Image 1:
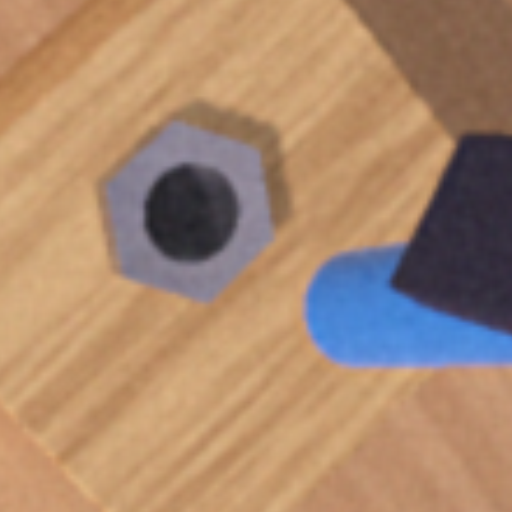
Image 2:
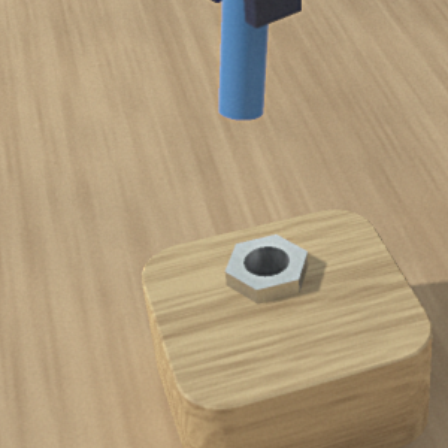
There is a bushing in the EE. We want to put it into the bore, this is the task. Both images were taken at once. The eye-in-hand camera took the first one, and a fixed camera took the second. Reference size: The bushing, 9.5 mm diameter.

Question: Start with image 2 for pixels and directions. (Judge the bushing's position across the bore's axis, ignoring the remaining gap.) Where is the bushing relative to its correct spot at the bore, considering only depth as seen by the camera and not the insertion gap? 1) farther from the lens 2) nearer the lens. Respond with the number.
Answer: 2
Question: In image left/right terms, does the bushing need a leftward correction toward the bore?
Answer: No
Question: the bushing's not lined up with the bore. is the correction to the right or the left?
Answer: to the right
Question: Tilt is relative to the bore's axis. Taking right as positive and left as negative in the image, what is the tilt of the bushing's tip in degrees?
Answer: -7°
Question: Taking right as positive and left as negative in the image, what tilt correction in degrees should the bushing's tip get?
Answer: 7°
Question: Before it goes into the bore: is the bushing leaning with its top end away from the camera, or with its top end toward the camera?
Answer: away
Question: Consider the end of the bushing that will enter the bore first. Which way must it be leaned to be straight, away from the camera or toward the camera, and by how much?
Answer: Away from the camera, 9°
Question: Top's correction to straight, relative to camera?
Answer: 9° toward the camera.
